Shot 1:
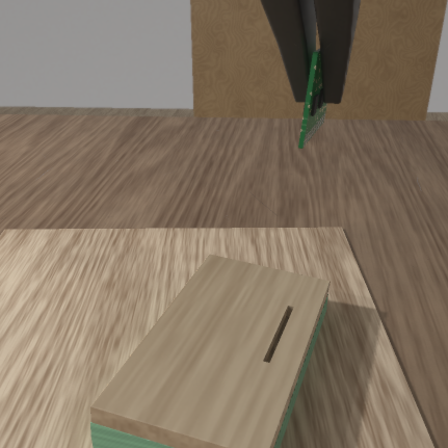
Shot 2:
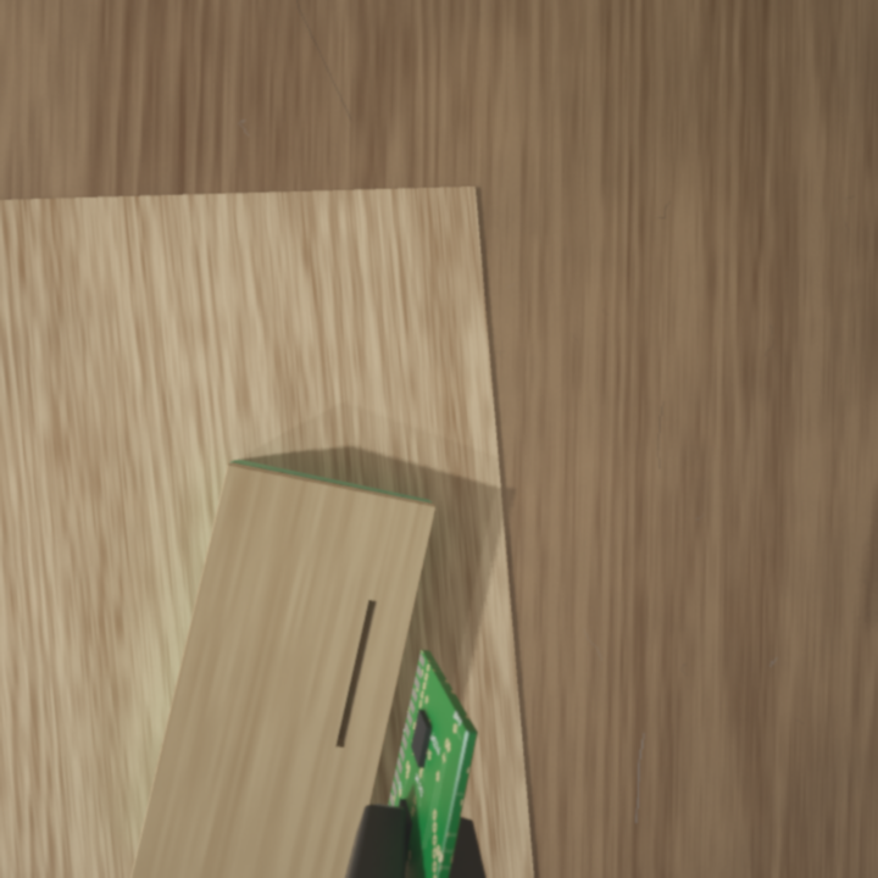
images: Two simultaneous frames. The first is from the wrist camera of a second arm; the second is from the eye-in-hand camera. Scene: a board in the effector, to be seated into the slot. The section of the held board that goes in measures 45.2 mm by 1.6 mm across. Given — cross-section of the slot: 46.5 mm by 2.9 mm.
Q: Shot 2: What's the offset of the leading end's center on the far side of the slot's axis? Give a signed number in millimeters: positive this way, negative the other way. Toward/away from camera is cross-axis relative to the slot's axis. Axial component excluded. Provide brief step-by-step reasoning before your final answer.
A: Shot 2: leading end at [398, 778], slot at [356, 673]
Shot 1: leading end at [312, 134], slot at [279, 332]
Let g be the gap along the axis, d the offset away from shot 2's camera, and s the offset to the right in shot 2
s ≈ 4.0 mm
In shot 2 it looks 18.5 mm out along the axis: 0.4 g + 0.92 d - 0.02 s = 18.5
In shot 1 it looks 75.4 mm out along the axis: 0.83 g - 0.53 d + 0.16 s = 75.4
Solving: g = 80.6 mm, d = -14.8 mm
Answer: -14.8
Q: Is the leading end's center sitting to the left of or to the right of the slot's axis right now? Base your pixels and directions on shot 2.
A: Right
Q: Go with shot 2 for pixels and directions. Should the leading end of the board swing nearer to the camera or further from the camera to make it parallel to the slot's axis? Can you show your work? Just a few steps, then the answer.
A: If it were straight, the board would be seen about 33° from end-on
It's seen about 31° from end-on
Its rear end leans 33 - 31 = 2° nearer to the camera, so its leading end points further from the camera
Answer: Nearer
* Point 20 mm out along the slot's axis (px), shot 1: [286, 292]
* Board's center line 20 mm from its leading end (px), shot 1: [321, 76]
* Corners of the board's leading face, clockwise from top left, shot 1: [320, 122], [323, 122], [302, 148], [298, 148]
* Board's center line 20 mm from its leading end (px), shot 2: [419, 858]
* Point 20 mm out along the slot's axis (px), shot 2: [362, 703]
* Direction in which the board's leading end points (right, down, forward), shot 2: [-0.22, 0.02, 0.98]
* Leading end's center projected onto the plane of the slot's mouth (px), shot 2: [359, 624]
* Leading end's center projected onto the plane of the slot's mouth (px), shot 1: [281, 313]
